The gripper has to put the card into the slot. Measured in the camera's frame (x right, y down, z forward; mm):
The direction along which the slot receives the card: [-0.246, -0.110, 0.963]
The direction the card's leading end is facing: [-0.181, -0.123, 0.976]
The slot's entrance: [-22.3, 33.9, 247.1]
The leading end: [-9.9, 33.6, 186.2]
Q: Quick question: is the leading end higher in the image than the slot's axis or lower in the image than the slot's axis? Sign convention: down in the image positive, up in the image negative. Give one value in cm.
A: -0.72
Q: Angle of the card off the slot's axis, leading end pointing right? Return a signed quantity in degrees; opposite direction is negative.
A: +3.8
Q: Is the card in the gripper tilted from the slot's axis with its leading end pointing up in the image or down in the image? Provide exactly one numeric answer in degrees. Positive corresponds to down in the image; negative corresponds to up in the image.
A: -0.7
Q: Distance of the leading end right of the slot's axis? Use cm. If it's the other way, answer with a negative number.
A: -0.28
